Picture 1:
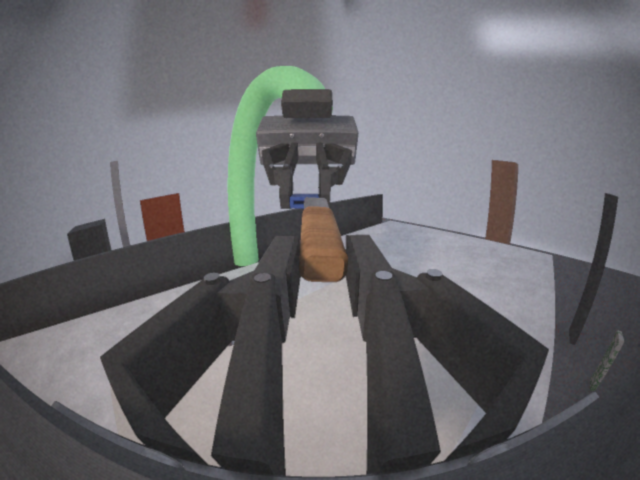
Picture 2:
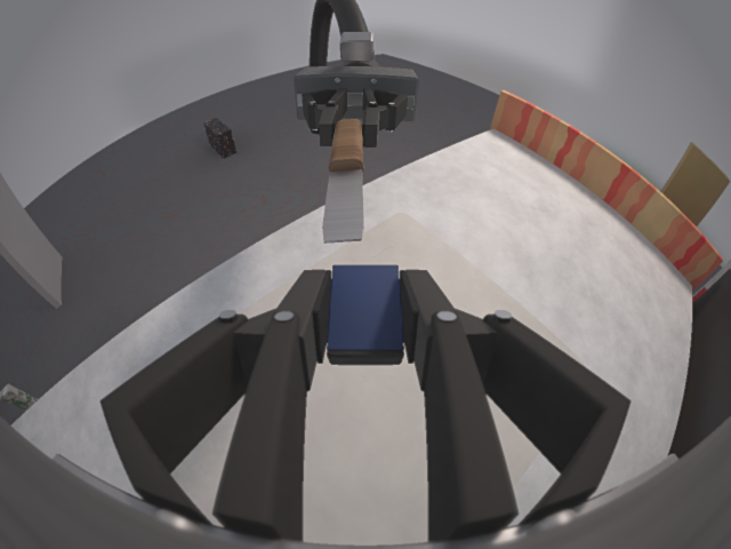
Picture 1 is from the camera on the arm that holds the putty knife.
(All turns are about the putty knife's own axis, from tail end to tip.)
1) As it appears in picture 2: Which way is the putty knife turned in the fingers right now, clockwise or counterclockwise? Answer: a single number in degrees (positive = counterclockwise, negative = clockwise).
5.4

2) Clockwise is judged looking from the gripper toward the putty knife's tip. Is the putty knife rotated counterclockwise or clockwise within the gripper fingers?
clockwise

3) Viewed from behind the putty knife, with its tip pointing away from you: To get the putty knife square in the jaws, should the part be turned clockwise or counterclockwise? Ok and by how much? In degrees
5.4 degrees counterclockwise
